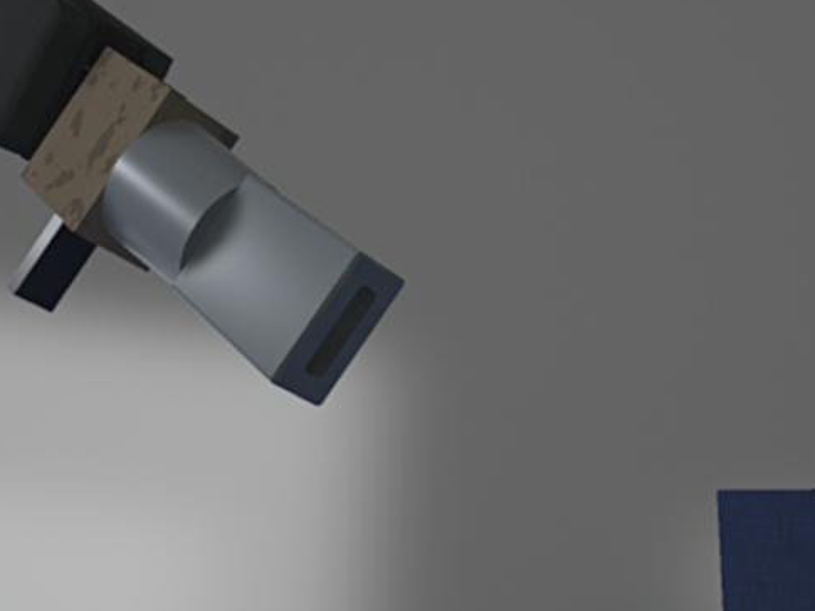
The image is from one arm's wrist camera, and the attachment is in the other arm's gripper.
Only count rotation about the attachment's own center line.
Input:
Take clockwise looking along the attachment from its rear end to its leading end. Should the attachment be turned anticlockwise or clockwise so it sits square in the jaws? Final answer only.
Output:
clockwise
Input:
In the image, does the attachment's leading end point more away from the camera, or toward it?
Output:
toward
